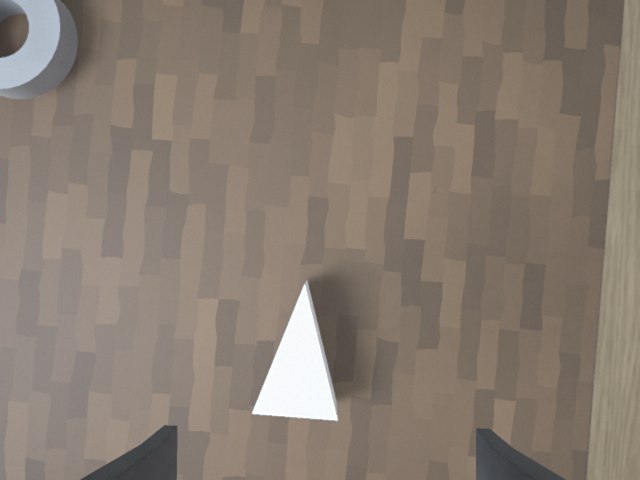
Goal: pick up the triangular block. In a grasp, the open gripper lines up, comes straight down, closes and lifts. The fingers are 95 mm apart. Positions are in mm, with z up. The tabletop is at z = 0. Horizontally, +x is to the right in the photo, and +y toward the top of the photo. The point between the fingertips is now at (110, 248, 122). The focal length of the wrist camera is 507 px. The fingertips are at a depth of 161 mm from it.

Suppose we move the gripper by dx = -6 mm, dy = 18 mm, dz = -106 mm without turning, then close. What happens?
It's held firmly, and lifts cleanly.

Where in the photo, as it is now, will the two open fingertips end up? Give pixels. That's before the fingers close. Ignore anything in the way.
(224, 335) and (404, 336)

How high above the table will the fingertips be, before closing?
16 mm
